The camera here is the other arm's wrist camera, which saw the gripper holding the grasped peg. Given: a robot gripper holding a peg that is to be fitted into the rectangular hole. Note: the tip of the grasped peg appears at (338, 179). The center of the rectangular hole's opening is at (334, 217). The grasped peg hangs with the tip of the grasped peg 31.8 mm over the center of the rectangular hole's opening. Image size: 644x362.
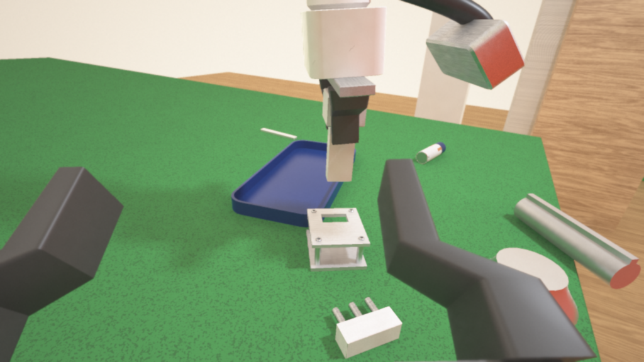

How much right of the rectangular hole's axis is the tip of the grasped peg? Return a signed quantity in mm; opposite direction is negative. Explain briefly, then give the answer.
Tip at (338, 179), rectangular hole at (334, 217)
Gap along the axis ≈ 31.8 mm
Pushed straight in, it lands at (335, 211)
Its miss has a component of 0.7 px right
Scale that way ≈ 1.16 px/mm
Offset = 0.7 / 1.16 = 0.6 mm
Final answer: 0.6

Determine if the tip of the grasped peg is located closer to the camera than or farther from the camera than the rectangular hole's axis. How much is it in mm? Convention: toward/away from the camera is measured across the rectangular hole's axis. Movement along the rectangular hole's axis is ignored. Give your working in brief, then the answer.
Tip at (338, 179), rectangular hole at (334, 217)
Gap along the axis ≈ 31.8 mm
Pushed straight in, it lands at (335, 211)
Its miss has a component of 6.0 px farther from the camera
Scale that way ≈ 0.61 px/mm
Offset = 6.0 / 0.61 = 9.8 mm
Final answer: Farther, 9.8 mm

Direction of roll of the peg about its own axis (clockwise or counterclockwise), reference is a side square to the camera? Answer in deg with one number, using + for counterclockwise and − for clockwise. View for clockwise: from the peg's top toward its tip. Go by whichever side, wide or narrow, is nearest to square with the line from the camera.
11

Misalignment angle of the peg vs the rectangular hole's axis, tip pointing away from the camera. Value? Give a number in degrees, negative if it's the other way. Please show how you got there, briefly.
If it were straight, the peg would be seen about 65° from end-on
It's seen about 63° from end-on
Its top leans 65 - 63 = 2° closer to the camera, so its tip points farther from the camera
Final answer: 2
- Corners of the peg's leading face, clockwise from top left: (327, 176), (347, 176), (349, 181), (328, 181)
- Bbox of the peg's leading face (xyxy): [327, 176, 349, 181]
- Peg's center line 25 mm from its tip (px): (340, 151)
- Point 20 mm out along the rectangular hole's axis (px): (336, 197)
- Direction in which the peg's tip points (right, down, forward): [-0.04, 0.89, 0.46]
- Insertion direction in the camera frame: [-0.05, 0.90, 0.43]
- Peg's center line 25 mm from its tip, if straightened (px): (340, 150)
